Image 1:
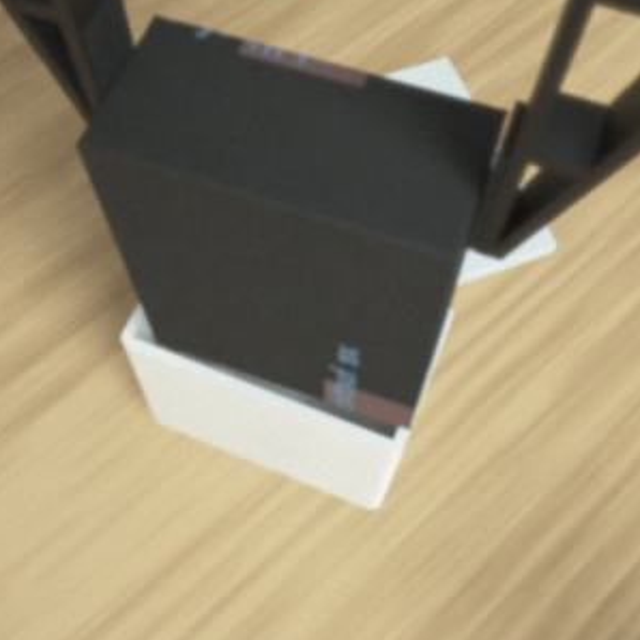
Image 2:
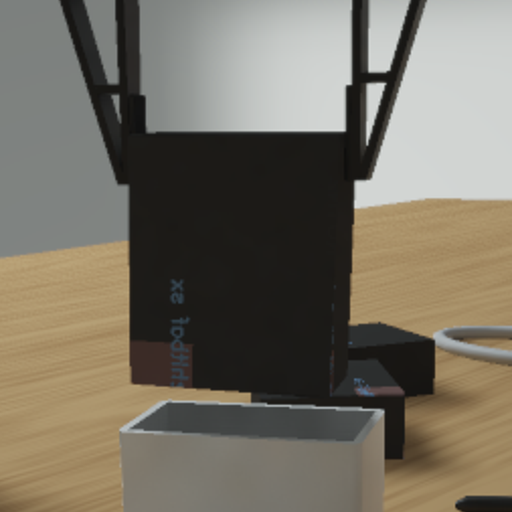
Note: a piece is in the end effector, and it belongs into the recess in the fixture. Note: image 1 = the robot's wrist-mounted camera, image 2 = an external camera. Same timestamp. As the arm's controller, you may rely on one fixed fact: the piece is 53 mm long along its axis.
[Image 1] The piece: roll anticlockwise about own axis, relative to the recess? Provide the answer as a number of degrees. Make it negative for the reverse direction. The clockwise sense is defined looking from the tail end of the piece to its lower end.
+2
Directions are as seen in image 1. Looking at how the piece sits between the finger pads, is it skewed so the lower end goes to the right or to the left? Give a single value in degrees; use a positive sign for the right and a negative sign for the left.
+2
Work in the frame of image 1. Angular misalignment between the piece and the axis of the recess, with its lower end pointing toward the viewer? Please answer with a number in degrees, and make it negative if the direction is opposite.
+1
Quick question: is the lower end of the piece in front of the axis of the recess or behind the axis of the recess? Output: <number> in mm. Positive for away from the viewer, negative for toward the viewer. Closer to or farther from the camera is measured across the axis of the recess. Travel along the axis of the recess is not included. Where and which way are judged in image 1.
-4.9
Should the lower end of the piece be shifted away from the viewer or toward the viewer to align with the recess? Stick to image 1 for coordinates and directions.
Away
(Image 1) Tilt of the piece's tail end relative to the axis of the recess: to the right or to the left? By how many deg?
Left, 2°
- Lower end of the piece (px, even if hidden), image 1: (302, 332)
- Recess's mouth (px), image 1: (288, 324)
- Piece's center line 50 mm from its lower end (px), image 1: (293, 142)
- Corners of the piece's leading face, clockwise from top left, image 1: (208, 246), (443, 321), (407, 427), (160, 342)
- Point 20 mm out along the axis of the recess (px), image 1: (289, 269)
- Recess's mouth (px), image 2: (253, 420)
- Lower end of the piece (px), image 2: (239, 381)
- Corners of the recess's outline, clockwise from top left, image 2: (127, 429), (167, 402), (375, 411), (352, 441)
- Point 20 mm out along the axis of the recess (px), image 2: (251, 329)
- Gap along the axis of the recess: 7.7 mm
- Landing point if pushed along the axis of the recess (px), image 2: (240, 415)
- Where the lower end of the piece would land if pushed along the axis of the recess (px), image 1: (301, 350)
